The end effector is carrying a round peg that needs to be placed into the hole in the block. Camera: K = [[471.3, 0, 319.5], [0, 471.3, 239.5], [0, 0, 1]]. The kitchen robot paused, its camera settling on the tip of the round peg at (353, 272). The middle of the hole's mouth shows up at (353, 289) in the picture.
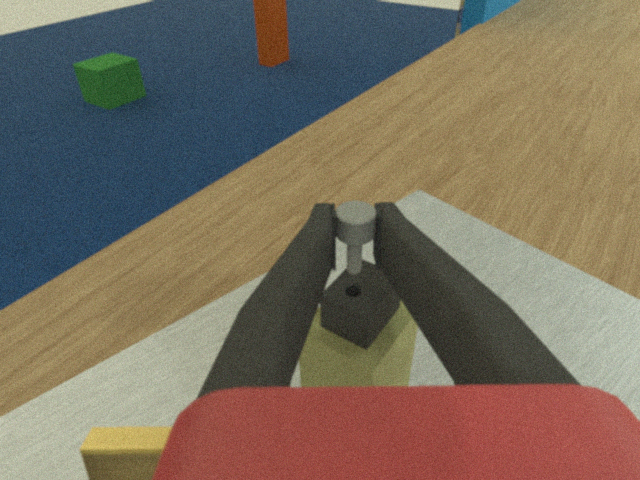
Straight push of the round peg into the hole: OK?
Yes. It's lined up and straight, so guide it straight in.
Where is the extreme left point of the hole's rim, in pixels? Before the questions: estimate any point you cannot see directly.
(344, 289)
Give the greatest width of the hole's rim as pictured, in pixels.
16 px
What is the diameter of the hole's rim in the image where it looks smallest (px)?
11 px
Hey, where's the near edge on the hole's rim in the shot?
(352, 295)
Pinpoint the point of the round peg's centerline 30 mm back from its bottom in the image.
(355, 212)
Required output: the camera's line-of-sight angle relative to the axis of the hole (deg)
46°
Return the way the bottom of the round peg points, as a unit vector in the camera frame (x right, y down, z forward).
[0.02, 0.79, 0.61]
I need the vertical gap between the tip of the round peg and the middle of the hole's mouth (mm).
10 mm
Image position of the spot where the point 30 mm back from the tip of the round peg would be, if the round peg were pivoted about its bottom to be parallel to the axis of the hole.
(355, 212)
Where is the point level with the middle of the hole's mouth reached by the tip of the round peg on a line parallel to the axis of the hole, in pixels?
(353, 289)
